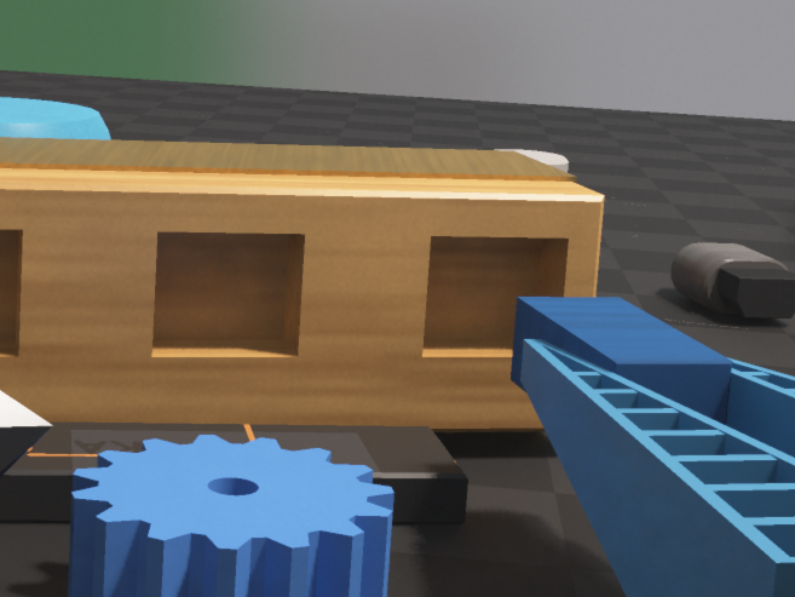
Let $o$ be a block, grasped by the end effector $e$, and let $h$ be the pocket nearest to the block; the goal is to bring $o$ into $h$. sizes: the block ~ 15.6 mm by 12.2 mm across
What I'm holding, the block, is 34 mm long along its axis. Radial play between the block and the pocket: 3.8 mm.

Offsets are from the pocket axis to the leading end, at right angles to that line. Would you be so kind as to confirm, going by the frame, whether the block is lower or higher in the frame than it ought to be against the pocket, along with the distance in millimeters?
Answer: Higher, 1 mm
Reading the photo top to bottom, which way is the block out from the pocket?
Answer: Toward the top
